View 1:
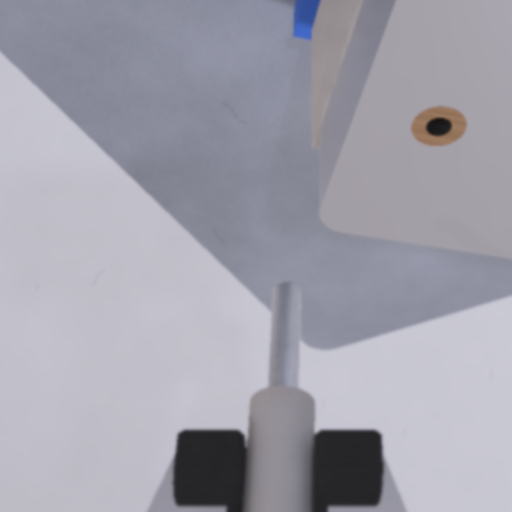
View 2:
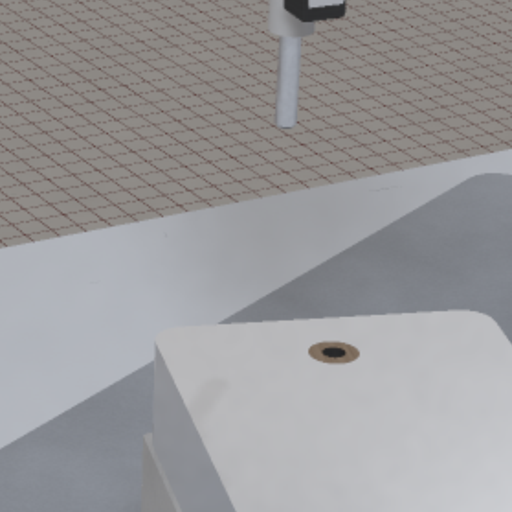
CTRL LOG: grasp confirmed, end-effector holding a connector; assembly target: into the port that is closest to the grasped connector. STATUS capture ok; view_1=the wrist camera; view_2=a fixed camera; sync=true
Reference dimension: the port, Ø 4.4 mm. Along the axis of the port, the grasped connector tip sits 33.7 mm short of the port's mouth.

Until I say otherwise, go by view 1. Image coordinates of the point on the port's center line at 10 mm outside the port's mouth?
(444, 170)
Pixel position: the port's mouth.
(438, 126)
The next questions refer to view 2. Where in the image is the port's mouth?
(333, 352)
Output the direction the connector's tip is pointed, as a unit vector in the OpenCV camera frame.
[-0.07, 0.88, 0.47]
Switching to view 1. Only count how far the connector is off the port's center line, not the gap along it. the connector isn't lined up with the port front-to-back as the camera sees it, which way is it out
forward, toward the camera
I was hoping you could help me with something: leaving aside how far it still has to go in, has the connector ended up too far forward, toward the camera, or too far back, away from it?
forward
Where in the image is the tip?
(287, 287)
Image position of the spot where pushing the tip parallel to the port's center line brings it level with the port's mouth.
(292, 121)
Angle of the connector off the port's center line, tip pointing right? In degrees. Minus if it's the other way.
0
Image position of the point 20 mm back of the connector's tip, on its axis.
(282, 417)
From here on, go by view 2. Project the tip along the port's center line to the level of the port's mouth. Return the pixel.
(277, 298)
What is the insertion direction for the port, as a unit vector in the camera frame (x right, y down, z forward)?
[-0.06, 0.88, 0.48]
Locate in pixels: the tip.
(285, 126)
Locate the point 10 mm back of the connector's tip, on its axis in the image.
(288, 72)
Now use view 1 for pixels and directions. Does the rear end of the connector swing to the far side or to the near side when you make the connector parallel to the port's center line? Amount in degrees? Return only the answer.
1 deg to the far side
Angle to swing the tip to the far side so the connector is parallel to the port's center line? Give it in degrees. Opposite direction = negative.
-1
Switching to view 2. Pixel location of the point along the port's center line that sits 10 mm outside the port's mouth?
(336, 301)
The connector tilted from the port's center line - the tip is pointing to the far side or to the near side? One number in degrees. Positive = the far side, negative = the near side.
-1
